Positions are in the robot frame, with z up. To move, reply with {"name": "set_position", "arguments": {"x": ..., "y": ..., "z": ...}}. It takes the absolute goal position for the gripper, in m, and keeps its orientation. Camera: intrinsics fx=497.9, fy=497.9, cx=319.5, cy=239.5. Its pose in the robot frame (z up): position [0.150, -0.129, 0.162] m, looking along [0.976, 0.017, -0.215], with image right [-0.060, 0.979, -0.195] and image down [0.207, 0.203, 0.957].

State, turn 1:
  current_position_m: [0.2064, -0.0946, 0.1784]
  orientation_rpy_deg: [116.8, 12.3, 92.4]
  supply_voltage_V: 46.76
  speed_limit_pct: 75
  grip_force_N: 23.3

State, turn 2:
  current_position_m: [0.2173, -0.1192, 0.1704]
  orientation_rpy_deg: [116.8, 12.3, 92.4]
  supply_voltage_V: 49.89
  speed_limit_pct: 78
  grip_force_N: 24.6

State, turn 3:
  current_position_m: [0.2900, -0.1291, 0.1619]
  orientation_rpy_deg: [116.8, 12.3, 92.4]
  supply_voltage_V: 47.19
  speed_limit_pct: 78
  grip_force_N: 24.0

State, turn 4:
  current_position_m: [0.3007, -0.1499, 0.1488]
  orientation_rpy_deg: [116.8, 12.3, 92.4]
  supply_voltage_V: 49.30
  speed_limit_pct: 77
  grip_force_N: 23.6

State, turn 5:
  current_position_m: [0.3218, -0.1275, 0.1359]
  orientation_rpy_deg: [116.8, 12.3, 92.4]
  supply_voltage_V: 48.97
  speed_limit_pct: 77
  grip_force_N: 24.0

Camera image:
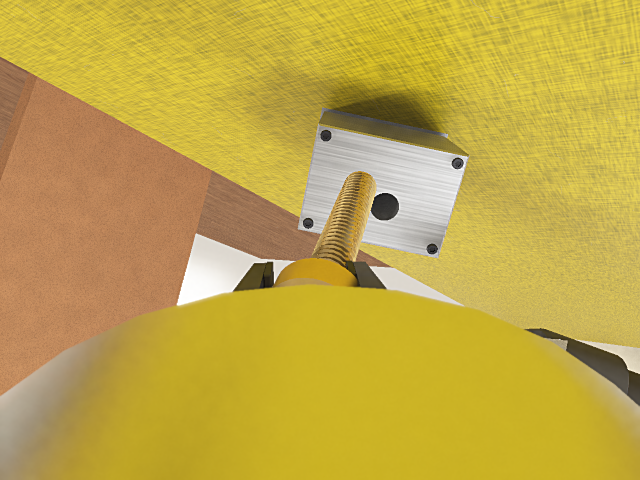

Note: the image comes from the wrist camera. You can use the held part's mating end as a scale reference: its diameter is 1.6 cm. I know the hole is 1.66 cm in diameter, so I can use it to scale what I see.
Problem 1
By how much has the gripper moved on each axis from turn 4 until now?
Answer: [0.0211, 0.0224, -0.0129]
